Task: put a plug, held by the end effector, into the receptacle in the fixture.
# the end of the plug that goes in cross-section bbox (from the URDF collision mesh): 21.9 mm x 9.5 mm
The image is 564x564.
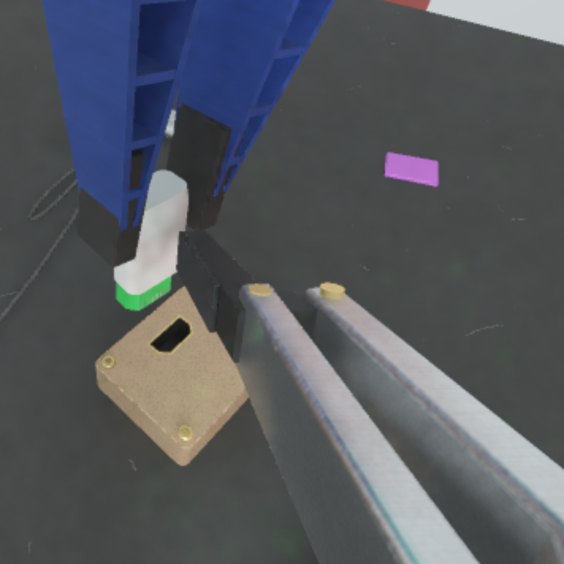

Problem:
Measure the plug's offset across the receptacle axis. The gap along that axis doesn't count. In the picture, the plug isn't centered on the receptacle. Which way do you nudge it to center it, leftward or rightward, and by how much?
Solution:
Rightward, 12.7 mm

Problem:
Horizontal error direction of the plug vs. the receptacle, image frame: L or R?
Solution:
L

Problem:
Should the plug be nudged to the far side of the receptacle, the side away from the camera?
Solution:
Yes

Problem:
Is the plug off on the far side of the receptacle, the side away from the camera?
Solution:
No

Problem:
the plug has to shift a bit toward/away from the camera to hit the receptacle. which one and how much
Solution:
away, 16.7 mm

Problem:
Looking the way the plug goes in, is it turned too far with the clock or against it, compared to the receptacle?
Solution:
With it

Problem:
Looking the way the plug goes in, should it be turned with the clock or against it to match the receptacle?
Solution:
Against it

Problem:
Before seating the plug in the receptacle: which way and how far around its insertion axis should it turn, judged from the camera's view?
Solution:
counterclockwise 7°
